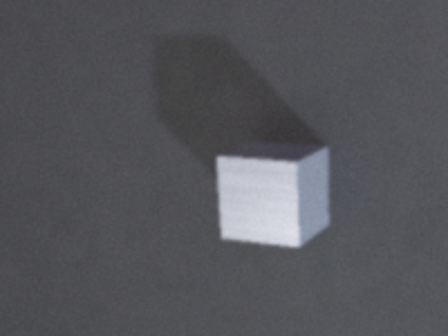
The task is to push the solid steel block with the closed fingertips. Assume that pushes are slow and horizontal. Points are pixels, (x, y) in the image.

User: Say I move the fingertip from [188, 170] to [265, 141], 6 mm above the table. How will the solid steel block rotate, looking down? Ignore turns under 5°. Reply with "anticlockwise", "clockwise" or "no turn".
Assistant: clockwise

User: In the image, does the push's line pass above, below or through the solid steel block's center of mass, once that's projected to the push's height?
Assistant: Above it

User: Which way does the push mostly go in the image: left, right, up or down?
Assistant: right
